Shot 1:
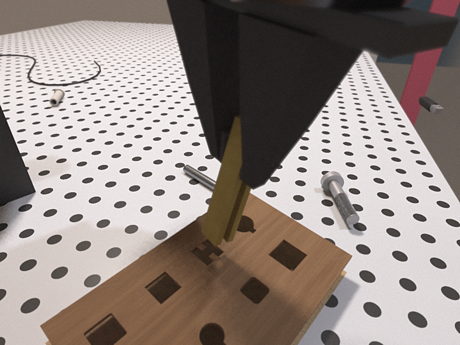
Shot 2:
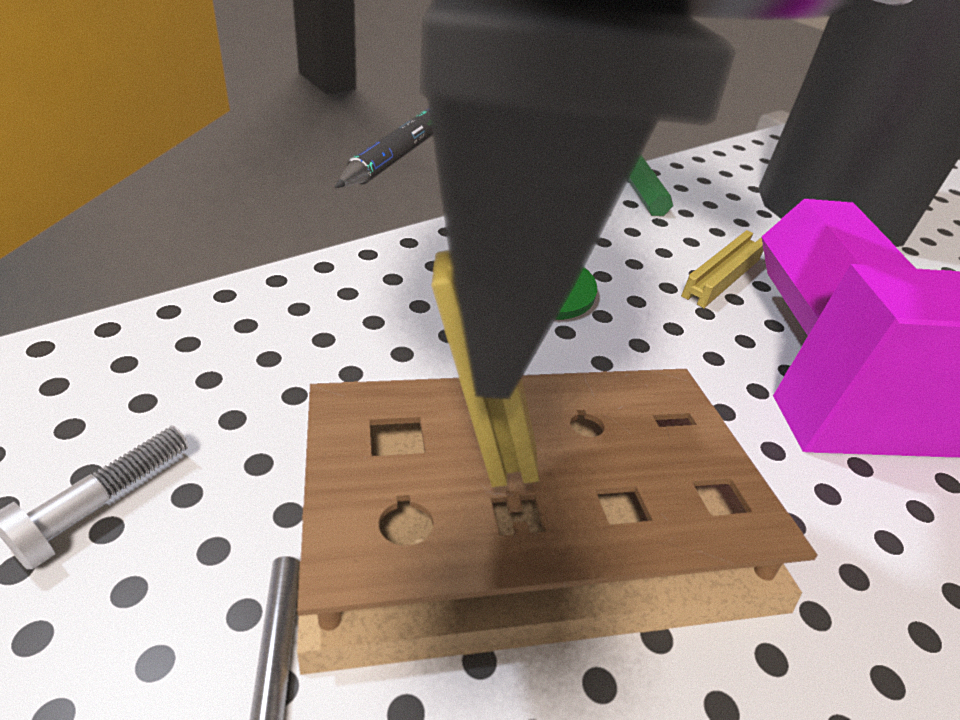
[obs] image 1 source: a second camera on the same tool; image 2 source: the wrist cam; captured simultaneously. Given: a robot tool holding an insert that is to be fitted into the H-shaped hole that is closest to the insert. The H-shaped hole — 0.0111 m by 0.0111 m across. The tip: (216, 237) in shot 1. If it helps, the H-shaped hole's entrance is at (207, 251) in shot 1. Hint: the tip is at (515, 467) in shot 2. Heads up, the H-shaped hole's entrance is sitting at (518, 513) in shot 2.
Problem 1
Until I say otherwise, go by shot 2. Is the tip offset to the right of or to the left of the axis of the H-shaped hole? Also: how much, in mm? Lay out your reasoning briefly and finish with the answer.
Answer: Tip at (515, 467), H-shaped hole at (518, 513)
Gap along the axis ≈ 11.9 mm
Pushed straight in, it lands at (509, 502)
Its miss has a component of 11.0 px to the left
Scale that way ≈ 4.21 px/mm
Offset = 11.0 / 4.21 = 2.6 mm
So: left, 2.6 mm
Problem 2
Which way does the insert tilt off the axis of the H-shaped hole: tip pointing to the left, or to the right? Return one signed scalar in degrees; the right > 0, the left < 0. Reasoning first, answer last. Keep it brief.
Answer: Tip at (515, 467)
20 mm back along its center line: (499, 406)
If it were straight, that would be at (526, 401)
The difference has a component of 26.0 px to the left
At about 4.75 px/mm, that's 26.0 / 4.75 = 5.5 mm
Its rear end leans asin(5.5 / 20) = 16° that way, so its tip points to the right
So: 16
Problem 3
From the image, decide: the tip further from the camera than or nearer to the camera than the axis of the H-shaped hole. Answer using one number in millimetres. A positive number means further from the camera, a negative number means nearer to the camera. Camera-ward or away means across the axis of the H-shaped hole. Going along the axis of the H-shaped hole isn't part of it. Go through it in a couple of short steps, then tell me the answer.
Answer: Shot 2: tip at (515, 467), H-shaped hole at (518, 513)
Shot 1: tip at (216, 237), H-shaped hole at (207, 251)
Let g be the gap along the axis, d the offset away from shot 2's camera, and s the offset to the right in shot 2
s ≈ -2.6 mm
In shot 2 it looks 9.9 mm out along the axis: 0.65 g + 0.76 d + 0.01 s = 9.9
In shot 1 it looks 6.4 mm out along the axis: 0.63 g - 0.69 d - 0.36 s = 6.4
Solving: g = 11.9 mm, d = 2.9 mm
So: 2.9
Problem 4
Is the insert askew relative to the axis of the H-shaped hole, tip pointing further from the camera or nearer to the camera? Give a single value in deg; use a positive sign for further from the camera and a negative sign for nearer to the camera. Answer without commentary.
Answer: 6
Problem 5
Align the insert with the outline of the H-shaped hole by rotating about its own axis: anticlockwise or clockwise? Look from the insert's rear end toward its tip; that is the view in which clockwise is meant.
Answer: anticlockwise
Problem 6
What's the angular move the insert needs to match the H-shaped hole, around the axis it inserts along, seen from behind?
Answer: 11 degrees counterclockwise
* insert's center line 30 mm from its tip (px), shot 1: (235, 179)
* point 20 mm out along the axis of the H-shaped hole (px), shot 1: (209, 222)
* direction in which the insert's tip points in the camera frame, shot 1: [-0.28, 0.88, 0.38]
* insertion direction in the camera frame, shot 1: [-0.09, 0.80, 0.59]
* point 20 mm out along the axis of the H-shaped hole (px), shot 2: (529, 453)
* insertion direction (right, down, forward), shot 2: [-0.09, 0.80, 0.59]
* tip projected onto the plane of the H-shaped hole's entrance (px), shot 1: (215, 254)
